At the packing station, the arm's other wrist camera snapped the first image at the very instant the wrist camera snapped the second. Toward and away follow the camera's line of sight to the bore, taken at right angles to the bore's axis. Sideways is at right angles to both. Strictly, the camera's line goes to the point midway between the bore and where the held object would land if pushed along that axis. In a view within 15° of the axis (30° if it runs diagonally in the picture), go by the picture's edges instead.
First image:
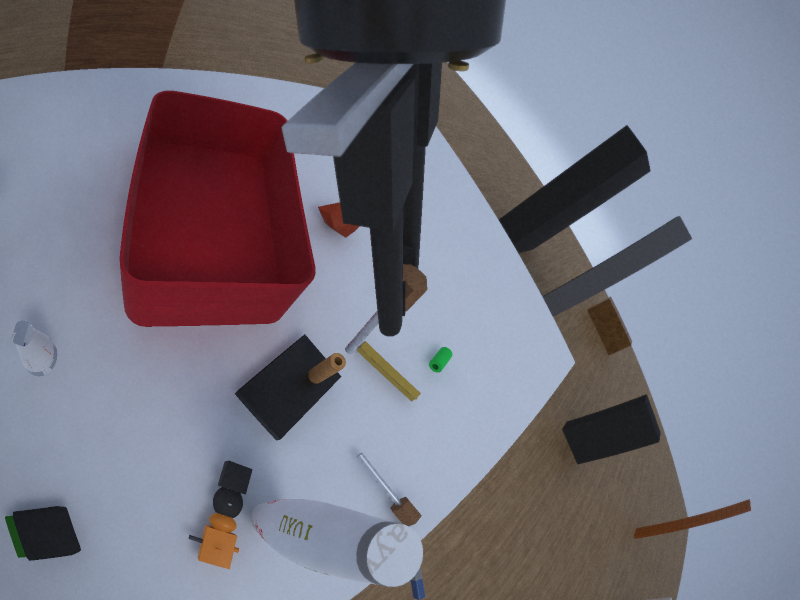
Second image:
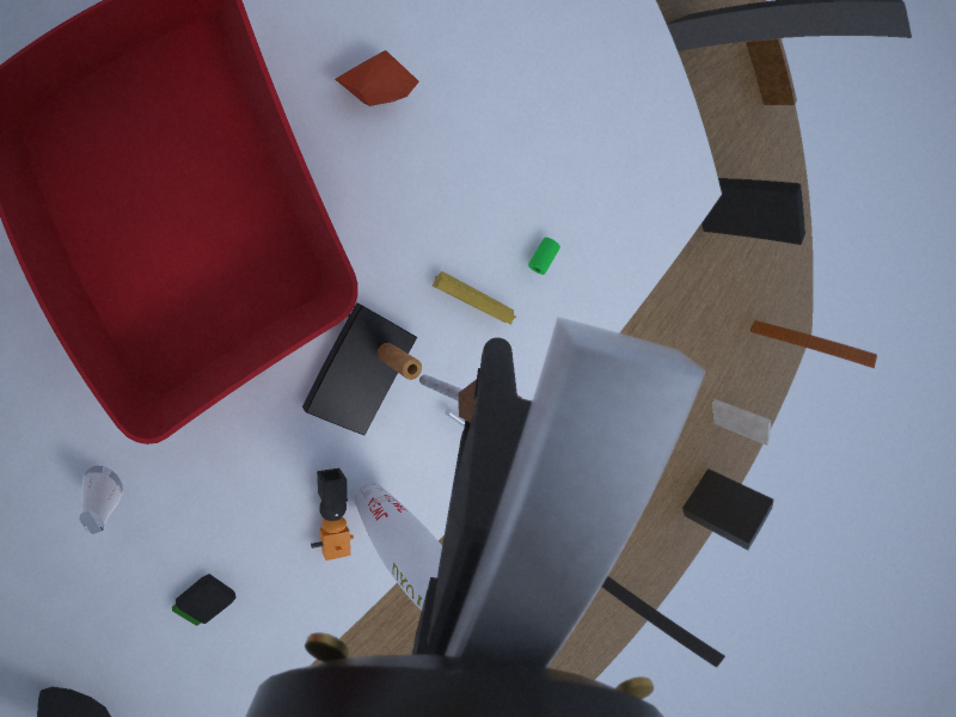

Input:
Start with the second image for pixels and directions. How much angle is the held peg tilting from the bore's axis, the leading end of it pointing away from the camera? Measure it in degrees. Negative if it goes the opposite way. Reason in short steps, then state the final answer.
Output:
Leading end at [424, 379]
50 mm back along its center line: [471, 400]
If it were straight, that would be at [480, 416]
The difference has a component of 15.2 px toward the camera
At about 1.86 px/mm, that's 15.2 / 1.86 = 8.2 mm
Its tail end leans asin(8.2 / 50) = 9° that way, so its leading end points away from the camera
Answer: +9
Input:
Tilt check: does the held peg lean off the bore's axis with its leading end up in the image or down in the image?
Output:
Down
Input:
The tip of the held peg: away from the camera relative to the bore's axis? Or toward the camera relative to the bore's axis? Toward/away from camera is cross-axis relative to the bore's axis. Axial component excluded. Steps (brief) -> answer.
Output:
The second image: leading end at [424, 379], bore at [412, 369]
The first image: leading end at [348, 350], bore at [338, 361]
Let g be the gap along the axis, d the offset away from the second image's camera, and s the offset downward in the second image
s ≈ 1.2 mm
In the second image it looks 7.8 mm out along the axis: 0.52 g + 0.86 d = 7.8
In the first image it looks -2.1 mm across the axis (down is positive): 1.0 d + 0.08 s = -2.1
Solving: g = 18.6 mm, d = -2.2 mm
Answer: Toward
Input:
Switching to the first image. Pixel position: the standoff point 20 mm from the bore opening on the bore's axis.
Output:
[353, 351]
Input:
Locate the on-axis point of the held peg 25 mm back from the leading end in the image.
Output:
[367, 328]
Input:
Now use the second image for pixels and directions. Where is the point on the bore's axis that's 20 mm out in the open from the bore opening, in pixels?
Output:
[429, 380]
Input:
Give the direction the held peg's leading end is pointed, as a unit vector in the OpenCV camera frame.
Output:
[-0.49, -0.12, 0.86]
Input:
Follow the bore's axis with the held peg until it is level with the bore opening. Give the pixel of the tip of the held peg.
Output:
[408, 369]
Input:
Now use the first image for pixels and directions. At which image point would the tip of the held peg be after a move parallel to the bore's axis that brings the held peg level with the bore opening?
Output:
[335, 359]
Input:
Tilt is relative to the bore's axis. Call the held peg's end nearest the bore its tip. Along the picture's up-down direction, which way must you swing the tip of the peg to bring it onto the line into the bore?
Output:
Upward
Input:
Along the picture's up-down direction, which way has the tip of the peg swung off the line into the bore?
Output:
Downward
